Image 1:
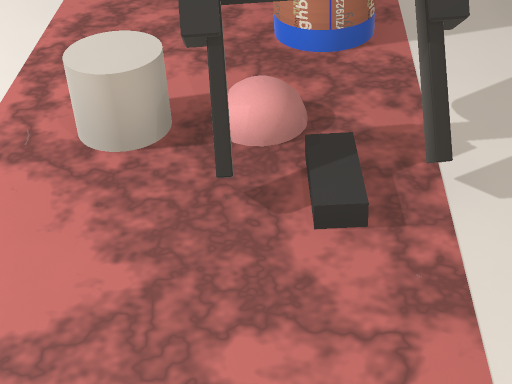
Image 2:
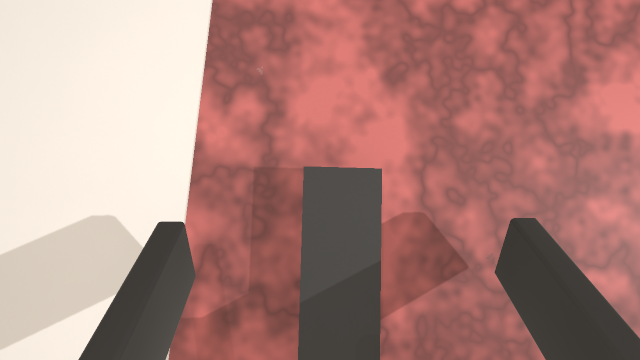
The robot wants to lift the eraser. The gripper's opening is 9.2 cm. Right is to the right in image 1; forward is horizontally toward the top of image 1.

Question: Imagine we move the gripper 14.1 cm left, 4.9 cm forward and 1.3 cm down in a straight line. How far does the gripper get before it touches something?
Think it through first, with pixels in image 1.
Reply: Path of the gripper's tip: (332, 169) to (57, 149)
Height above the table: 1.5 cm to 0.3 cm
After 3.4 cm, a finger hits the eraser at (355, 142).
Answer: About 3.4 cm
